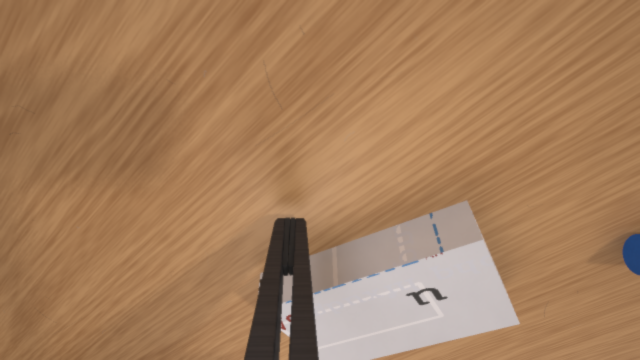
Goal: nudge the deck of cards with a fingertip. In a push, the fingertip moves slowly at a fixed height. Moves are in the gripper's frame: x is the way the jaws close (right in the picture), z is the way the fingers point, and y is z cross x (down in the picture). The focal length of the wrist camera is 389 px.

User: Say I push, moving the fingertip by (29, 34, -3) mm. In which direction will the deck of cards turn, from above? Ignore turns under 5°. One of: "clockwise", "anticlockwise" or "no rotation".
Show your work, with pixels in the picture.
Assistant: The push goes from (290, 222) to (364, 276).
In the picture, it goes mostly right.
The center of mass is at (388, 298). Projected to the push's height, it's at (387, 291).
The push's line passes through the center of mass.
Pushing right, through the center of mass, slides it with almost no turn.
Answer: no rotation
